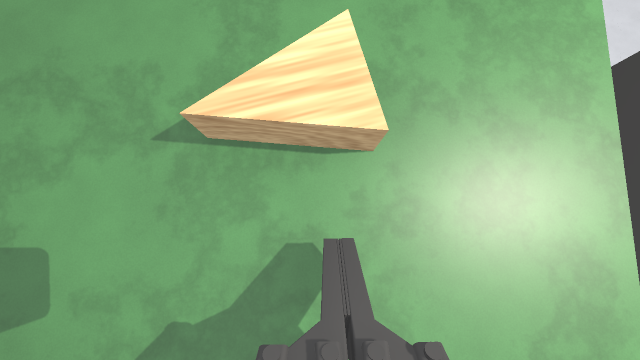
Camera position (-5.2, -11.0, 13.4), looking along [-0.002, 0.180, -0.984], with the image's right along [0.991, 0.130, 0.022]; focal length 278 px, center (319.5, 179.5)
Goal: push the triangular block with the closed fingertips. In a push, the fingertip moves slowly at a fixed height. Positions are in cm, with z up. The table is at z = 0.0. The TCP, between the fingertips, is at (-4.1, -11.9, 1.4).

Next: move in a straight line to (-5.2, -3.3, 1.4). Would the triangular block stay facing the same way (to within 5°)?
No.

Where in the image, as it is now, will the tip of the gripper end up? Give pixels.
(336, 65)

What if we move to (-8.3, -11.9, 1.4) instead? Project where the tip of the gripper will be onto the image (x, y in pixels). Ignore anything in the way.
(238, 241)
